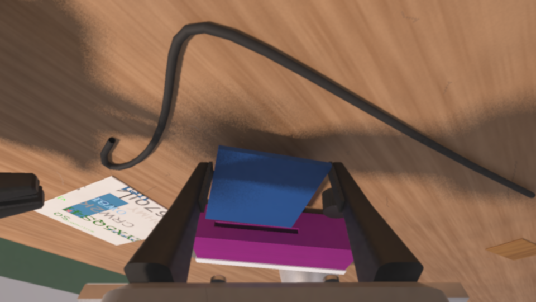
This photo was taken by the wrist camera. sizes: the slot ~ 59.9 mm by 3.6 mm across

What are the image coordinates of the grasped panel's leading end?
[249, 221]

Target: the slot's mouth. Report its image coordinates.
[256, 227]

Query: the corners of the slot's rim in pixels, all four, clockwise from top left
[215, 221], [298, 228], [298, 233], [214, 226]

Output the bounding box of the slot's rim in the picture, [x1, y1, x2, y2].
[214, 221, 298, 233]

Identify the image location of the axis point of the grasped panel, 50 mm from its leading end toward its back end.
[267, 179]

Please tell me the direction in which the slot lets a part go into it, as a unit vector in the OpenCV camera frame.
[-0.07, 0.63, 0.77]

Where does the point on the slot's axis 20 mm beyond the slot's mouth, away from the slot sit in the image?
[257, 214]

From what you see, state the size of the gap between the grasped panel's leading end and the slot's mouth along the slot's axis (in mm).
10.2 mm

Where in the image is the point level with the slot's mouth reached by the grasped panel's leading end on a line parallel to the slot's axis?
[249, 227]

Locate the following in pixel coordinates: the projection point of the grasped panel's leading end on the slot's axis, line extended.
[257, 221]

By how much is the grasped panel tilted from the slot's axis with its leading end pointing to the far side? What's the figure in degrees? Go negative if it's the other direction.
-3

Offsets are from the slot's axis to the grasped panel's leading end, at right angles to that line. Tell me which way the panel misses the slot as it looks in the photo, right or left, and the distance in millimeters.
Left, 5.2 millimeters

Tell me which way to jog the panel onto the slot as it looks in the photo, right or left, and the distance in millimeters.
Right, 5.2 millimeters

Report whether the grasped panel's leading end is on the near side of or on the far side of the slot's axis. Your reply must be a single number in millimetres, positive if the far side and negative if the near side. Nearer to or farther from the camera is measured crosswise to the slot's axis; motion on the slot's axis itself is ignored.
-0.5

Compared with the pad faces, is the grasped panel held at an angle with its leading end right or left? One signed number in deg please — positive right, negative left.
-14

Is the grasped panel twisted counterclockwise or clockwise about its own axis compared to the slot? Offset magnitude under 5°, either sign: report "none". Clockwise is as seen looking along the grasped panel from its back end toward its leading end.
none

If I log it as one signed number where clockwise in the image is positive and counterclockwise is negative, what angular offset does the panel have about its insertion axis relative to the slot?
-4°

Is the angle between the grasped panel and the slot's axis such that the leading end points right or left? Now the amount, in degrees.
Left, 10°

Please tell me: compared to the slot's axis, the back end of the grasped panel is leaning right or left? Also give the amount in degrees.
Right, 10°
